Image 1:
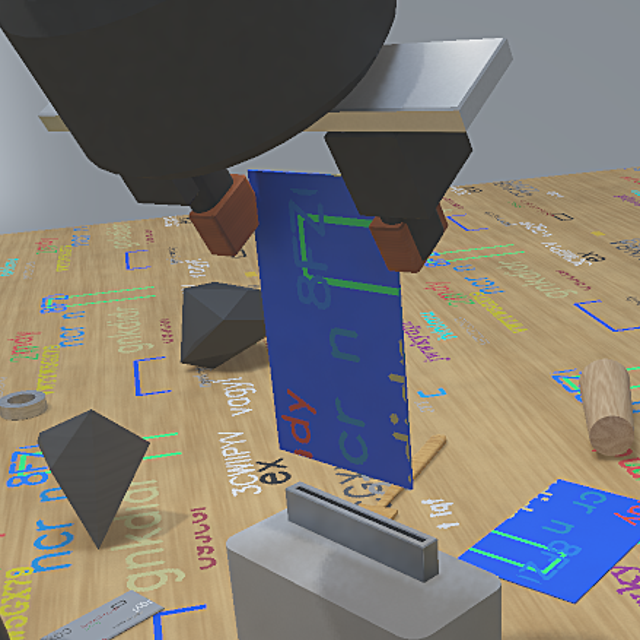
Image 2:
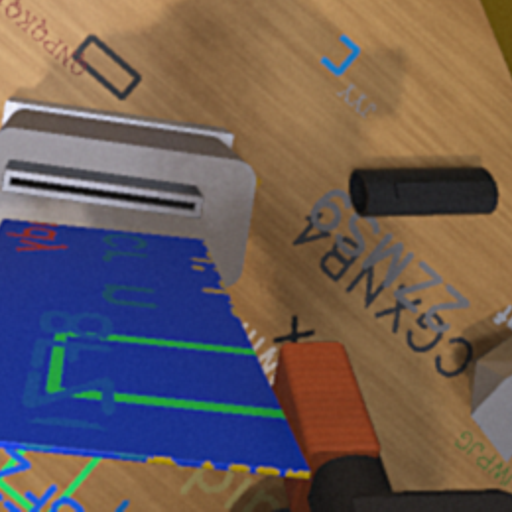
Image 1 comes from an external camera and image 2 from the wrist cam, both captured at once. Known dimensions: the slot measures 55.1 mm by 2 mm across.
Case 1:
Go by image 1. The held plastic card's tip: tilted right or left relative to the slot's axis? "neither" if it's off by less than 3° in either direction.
neither
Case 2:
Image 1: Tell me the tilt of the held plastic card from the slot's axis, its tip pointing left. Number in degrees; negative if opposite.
-1
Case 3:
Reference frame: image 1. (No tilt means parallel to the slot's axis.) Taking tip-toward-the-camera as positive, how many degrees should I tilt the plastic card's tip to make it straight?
-2 degrees
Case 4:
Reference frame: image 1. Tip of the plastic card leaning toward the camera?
Yes
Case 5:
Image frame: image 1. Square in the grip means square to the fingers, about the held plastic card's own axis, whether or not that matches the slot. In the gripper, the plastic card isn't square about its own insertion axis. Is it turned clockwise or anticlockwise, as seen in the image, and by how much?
clockwise, 7°
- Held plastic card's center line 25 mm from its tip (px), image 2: (102, 267)
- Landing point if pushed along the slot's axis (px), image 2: (101, 210)
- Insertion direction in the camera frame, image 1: [0.06, 0.91, 0.41]
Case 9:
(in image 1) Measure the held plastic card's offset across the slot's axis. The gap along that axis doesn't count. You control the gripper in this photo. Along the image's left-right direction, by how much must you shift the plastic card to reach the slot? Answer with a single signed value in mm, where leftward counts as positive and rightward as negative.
-3.4 mm
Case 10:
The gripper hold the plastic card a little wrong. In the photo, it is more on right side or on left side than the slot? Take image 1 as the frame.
Left side
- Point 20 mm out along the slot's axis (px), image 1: (353, 452)
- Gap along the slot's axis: 16.7 mm
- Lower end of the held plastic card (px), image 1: (342, 468)
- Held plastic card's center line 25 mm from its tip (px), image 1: (335, 389)
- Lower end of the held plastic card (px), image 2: (103, 230)
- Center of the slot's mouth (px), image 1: (357, 511)
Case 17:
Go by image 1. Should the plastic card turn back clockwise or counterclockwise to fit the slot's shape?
clockwise
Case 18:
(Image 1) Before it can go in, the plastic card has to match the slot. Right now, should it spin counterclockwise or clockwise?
clockwise
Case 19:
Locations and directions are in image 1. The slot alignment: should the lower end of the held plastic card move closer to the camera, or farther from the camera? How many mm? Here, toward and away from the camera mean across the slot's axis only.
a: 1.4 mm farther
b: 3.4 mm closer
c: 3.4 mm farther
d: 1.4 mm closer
c
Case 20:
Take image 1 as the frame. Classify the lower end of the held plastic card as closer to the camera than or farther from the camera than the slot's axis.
Closer
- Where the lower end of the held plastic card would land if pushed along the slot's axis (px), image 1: (346, 517)
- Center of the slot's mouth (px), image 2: (103, 194)
